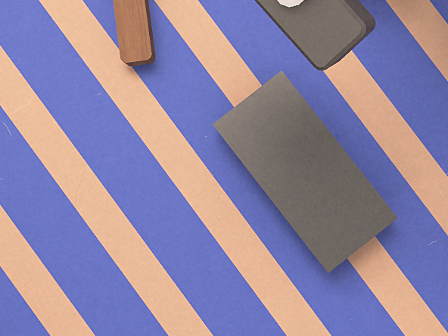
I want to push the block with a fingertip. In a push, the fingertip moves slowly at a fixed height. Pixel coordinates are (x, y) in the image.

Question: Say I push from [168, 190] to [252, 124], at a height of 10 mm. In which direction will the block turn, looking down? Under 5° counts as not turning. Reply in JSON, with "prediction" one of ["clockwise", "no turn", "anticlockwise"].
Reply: {"prediction": "clockwise"}
